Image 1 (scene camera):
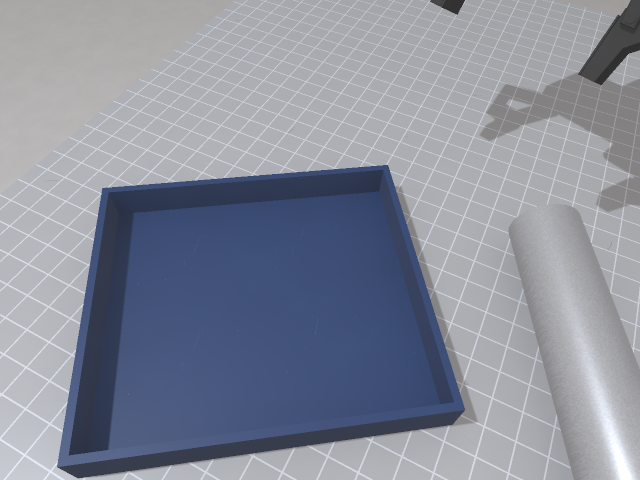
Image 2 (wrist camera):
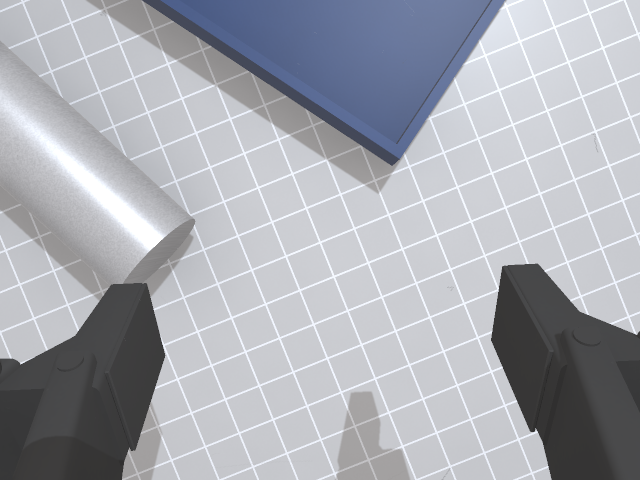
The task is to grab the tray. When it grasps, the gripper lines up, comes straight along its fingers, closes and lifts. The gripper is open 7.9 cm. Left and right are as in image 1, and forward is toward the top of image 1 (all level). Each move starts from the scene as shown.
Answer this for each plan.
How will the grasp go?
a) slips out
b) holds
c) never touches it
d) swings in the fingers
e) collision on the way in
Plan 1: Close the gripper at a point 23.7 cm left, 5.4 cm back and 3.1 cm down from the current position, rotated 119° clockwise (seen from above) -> c
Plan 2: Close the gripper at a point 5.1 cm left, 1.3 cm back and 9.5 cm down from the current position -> a
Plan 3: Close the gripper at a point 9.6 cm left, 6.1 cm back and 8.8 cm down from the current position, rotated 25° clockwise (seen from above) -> e
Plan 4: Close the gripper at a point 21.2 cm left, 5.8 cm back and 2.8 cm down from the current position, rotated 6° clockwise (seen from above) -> c
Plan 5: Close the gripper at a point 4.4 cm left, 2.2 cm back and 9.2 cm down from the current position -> a
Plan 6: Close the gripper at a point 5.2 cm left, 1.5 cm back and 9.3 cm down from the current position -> a
